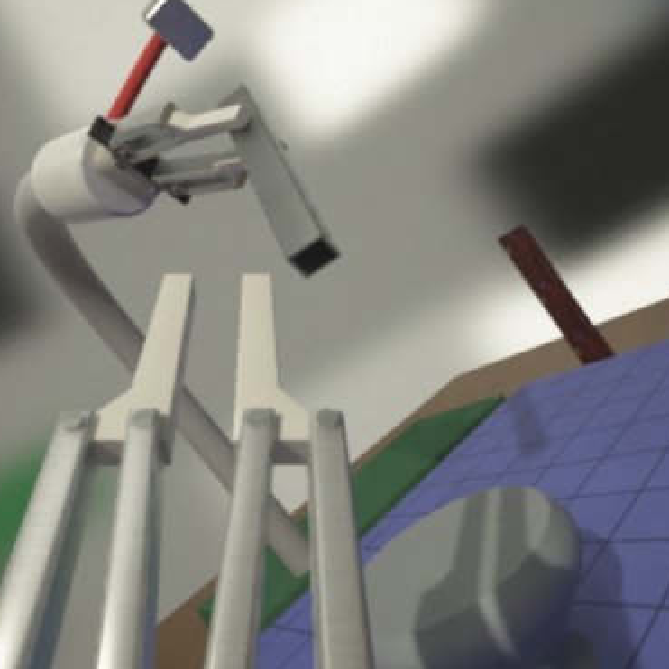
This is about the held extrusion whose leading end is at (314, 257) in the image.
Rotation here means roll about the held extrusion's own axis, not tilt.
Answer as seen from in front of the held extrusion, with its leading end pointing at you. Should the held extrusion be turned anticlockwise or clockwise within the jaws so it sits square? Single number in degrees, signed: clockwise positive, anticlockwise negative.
-6.8
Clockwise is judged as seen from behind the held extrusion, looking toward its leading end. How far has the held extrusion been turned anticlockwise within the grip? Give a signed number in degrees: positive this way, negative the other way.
6.8
